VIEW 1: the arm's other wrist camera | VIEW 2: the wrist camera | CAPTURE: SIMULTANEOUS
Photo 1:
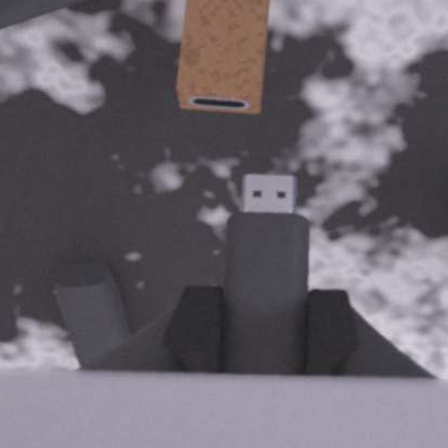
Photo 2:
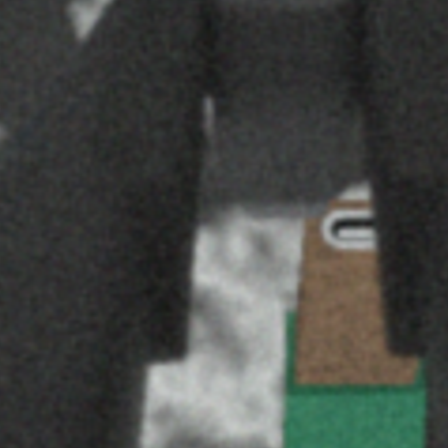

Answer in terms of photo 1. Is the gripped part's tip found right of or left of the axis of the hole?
right

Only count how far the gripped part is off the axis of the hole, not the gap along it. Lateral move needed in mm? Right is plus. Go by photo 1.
-9 mm

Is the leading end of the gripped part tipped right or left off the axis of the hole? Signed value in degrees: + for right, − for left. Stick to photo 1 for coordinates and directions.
-2

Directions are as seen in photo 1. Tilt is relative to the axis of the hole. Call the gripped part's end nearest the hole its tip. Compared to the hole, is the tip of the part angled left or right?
Left.

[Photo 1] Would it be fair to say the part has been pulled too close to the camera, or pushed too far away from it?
pulled
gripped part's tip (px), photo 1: [270, 176]
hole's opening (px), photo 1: [219, 102]
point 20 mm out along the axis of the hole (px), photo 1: [207, 219]
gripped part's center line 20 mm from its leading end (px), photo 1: [265, 303]
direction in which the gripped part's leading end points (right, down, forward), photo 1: [0.01, -0.95, 0.32]
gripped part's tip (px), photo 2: [285, 208]
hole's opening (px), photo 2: [371, 229]
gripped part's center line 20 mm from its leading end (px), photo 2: [283, 81]
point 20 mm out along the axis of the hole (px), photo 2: [387, 119]
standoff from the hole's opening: 14 mm
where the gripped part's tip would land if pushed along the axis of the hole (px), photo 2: [280, 283]
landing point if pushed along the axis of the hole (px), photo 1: [276, 91]

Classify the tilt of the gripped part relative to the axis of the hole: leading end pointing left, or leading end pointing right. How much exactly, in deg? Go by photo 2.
2 degrees right

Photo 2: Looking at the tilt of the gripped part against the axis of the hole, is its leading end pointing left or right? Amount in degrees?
2 degrees right
